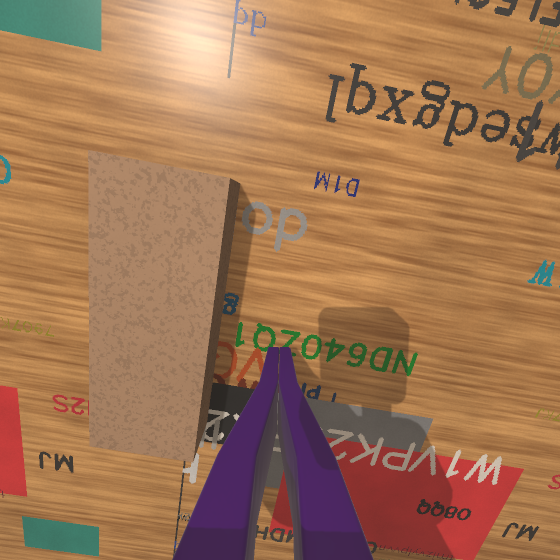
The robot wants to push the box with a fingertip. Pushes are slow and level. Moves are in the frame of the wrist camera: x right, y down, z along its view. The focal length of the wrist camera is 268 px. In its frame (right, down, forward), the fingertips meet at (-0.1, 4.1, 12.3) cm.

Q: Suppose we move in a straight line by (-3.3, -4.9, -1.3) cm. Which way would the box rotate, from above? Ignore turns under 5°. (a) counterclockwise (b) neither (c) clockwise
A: a

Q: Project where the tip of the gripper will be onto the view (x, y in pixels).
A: (197, 261)

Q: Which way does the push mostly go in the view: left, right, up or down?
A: up

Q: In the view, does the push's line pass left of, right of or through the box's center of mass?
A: Right of it
